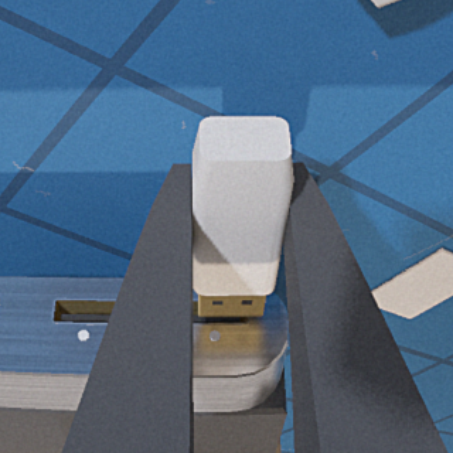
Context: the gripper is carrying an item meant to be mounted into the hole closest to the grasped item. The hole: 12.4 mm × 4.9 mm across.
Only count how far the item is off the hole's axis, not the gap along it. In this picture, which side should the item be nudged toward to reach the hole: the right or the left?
It should be nudged toward the left.
